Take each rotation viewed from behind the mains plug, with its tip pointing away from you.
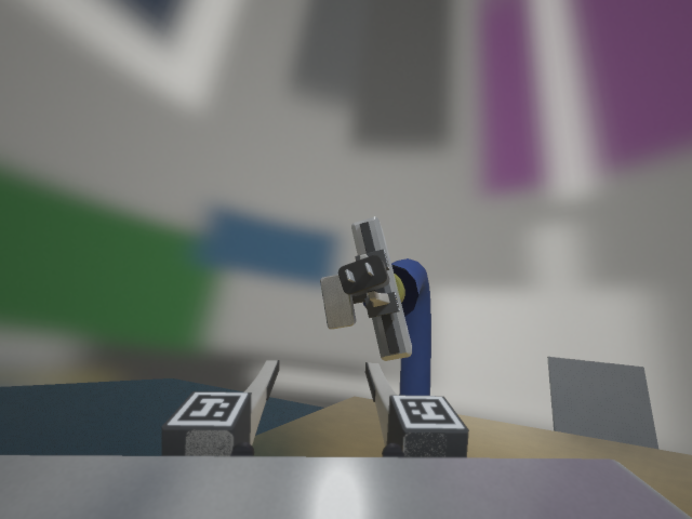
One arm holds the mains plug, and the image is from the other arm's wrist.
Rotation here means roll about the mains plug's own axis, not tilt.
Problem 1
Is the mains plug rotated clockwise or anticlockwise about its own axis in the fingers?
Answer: Clockwise
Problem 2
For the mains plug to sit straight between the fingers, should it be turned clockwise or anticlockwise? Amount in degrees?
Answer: 6° anticlockwise
